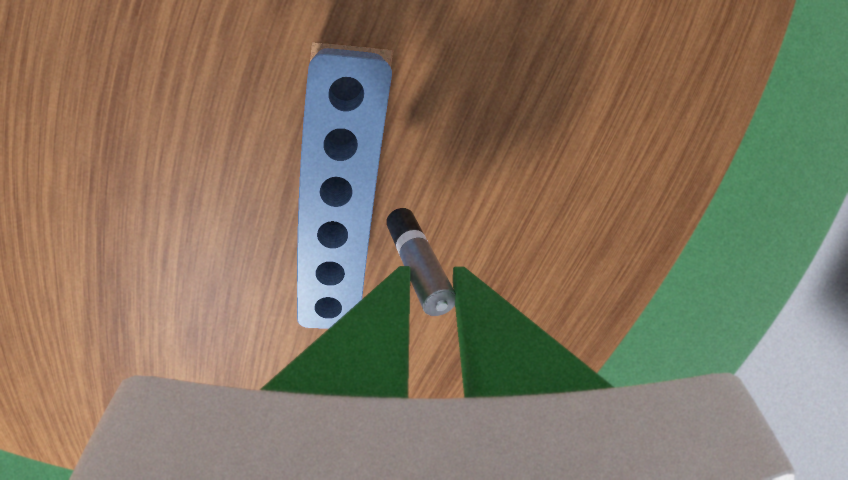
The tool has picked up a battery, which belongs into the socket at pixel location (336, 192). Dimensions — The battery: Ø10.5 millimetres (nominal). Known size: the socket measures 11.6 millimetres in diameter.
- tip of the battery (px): (400, 219)
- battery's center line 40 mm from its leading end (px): (436, 294)
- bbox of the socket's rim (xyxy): [319, 176, 352, 206]
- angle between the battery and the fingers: 18°
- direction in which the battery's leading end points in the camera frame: [-0.31, -0.58, 0.75]
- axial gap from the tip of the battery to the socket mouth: 2.4 mm
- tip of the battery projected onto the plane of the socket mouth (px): (399, 216)
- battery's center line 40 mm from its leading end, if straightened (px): (418, 285)
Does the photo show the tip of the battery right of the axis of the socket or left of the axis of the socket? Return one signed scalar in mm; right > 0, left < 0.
21.3
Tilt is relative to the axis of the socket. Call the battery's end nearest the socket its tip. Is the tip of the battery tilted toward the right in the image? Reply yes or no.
no
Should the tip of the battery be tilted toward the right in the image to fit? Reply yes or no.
yes
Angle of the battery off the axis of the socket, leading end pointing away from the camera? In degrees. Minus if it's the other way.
-7
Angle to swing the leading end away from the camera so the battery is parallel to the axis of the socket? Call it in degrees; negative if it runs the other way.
7
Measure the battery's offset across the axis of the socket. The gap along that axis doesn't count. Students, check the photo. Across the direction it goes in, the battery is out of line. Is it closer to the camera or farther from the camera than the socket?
Farther
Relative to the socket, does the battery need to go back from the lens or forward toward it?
Forward toward the lens, 13.2 mm.
